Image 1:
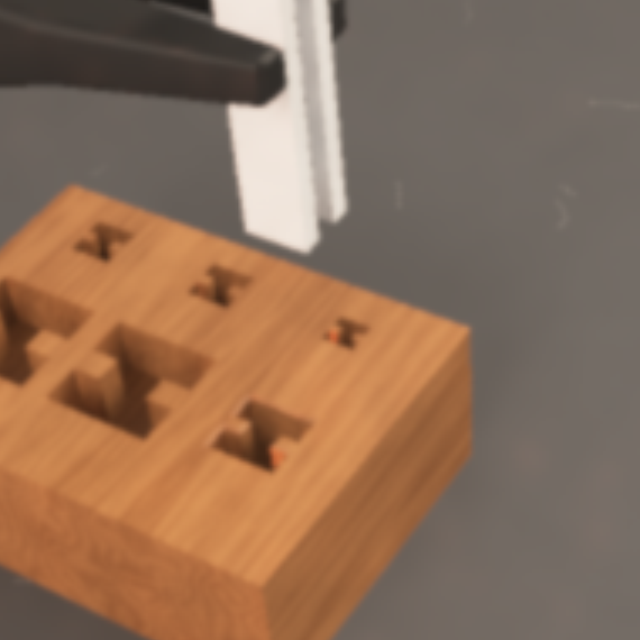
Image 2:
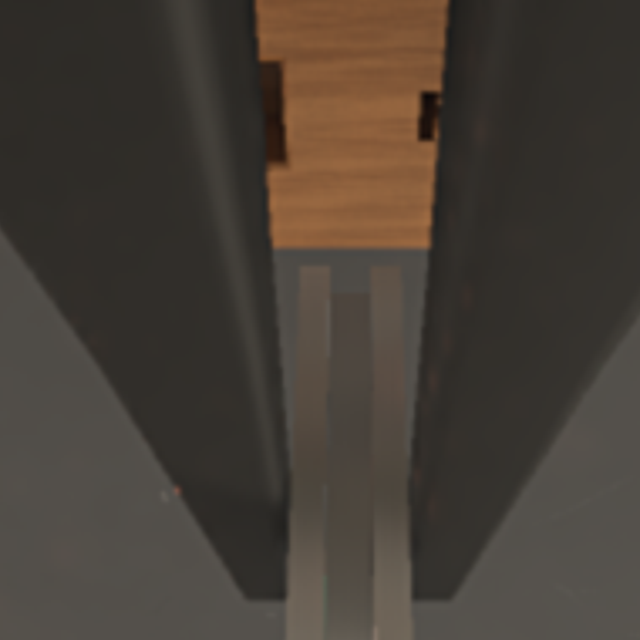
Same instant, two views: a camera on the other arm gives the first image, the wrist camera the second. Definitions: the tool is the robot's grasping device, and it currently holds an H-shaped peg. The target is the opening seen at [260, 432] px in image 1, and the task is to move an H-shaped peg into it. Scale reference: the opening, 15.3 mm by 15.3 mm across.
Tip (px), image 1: [296, 223]
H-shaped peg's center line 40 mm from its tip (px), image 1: [275, 39]
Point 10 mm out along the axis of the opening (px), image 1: [255, 397]
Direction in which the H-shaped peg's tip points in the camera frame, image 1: [0.10, 0.66, 0.75]
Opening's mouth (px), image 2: [236, 117]
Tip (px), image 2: [350, 306]
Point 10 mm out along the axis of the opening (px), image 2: [232, 158]
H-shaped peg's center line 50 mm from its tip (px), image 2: [349, 611]
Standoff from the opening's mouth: 40.7 mm
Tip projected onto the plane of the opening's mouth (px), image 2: [351, 125]
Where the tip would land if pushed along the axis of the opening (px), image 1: [314, 377]
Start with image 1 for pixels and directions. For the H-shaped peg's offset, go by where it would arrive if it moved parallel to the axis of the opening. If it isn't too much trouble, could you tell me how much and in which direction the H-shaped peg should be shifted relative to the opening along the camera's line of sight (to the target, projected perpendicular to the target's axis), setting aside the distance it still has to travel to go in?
13.4 mm toward the camera
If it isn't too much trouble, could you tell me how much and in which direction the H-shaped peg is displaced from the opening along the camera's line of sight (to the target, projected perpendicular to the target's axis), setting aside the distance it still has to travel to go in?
13.4 mm away from the camera
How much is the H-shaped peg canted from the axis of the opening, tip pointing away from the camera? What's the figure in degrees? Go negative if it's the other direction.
0.0
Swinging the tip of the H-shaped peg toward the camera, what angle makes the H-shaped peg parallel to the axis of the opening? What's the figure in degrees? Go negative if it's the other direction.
0.0
